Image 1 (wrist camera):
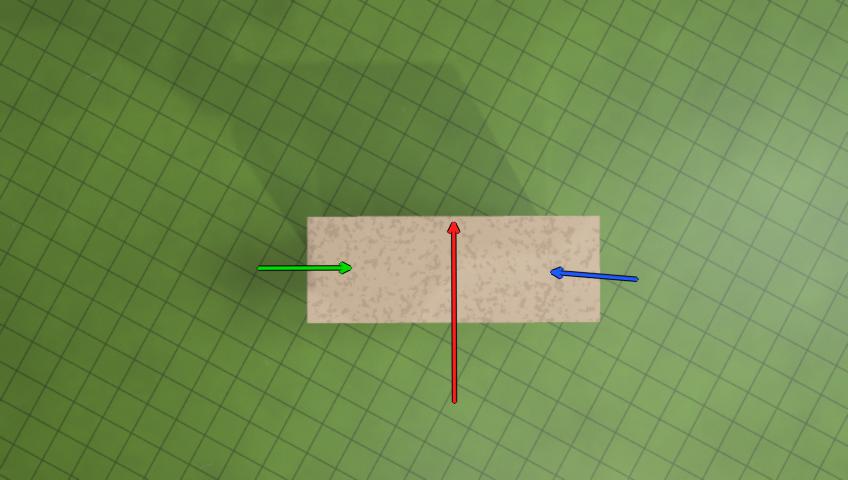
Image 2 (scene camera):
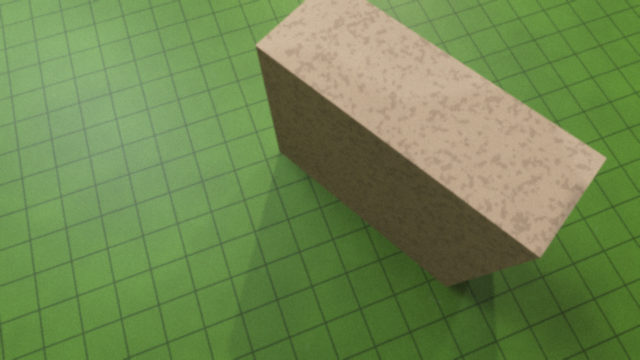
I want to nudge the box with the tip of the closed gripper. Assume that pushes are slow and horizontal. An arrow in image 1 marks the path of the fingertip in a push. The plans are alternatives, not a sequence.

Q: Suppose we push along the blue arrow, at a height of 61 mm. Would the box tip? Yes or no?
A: No

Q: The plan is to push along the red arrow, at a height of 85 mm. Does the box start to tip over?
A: Yes
